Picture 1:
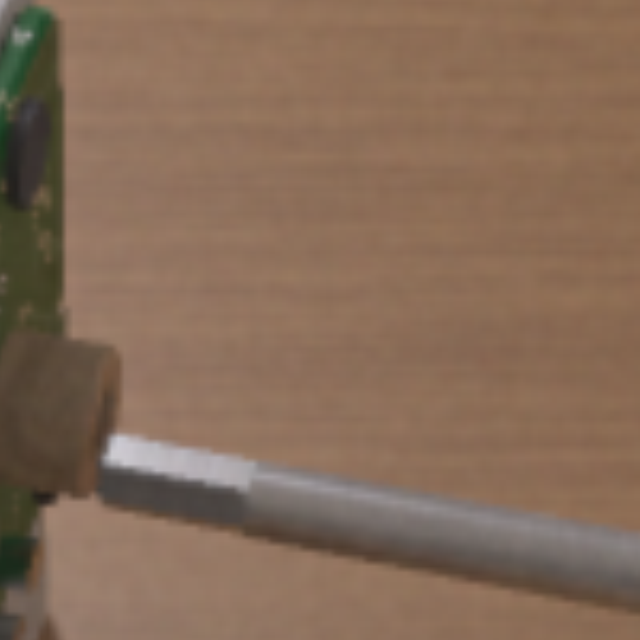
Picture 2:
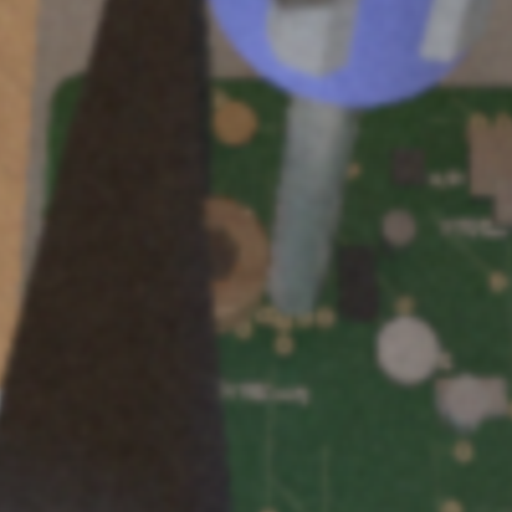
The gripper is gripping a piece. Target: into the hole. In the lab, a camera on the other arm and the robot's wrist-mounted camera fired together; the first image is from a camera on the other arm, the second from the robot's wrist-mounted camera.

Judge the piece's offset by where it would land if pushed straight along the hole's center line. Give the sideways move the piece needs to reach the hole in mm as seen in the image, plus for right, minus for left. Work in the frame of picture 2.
-8 mm
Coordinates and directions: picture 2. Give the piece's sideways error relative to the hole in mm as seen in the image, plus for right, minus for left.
+8 mm
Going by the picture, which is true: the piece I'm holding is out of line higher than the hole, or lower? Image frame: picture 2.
lower
